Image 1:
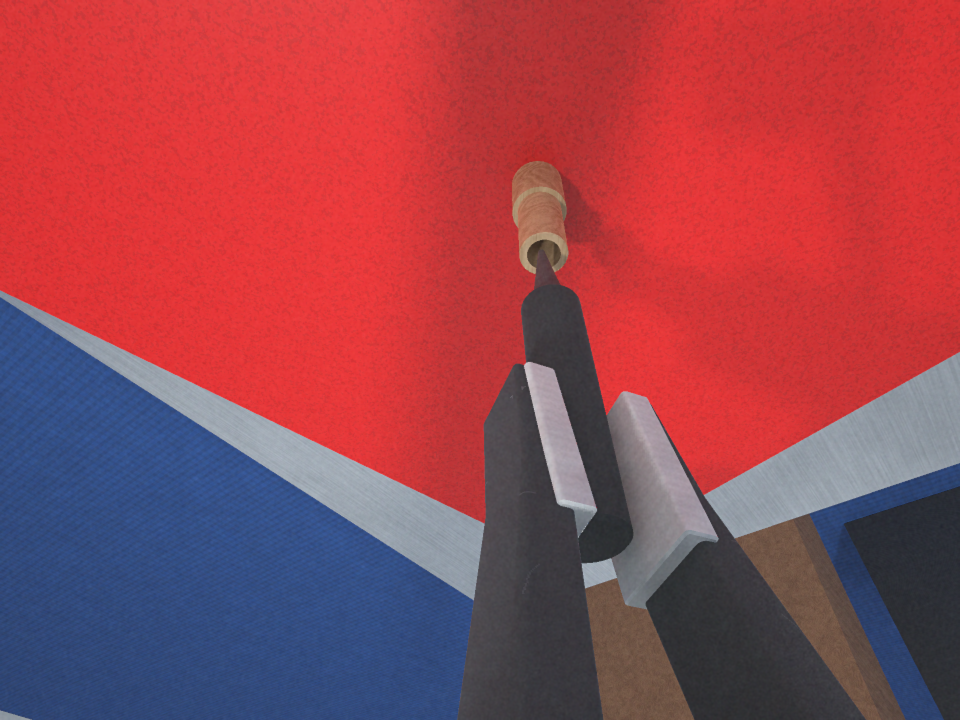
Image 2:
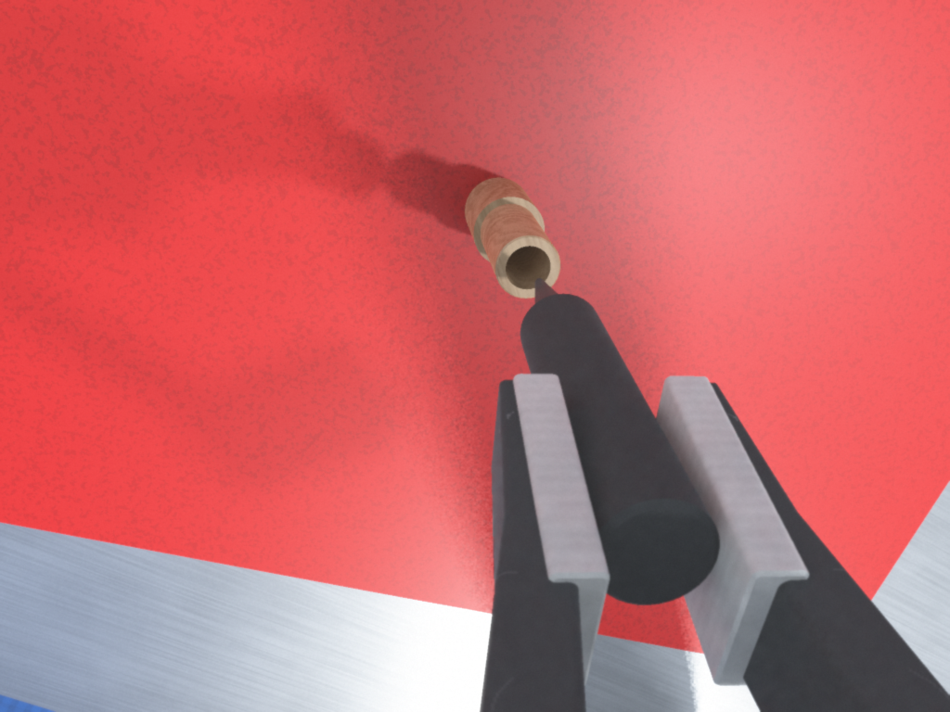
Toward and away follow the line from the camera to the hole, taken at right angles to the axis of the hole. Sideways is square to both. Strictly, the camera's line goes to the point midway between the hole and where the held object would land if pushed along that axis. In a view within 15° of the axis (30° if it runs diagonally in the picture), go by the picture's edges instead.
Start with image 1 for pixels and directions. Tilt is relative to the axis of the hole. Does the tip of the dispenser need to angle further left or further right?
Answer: Further right
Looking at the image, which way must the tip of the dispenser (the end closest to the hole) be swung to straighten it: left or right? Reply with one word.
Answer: right
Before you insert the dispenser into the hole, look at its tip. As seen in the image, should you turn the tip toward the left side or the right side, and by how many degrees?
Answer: The right side, 2 degrees
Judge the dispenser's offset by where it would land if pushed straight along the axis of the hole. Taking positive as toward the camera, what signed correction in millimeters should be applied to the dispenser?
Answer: -3.4 mm
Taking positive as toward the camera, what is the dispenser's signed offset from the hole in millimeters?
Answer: +3.4 mm
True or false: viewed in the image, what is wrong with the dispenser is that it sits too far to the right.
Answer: False
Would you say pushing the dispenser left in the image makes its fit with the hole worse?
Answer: Yes
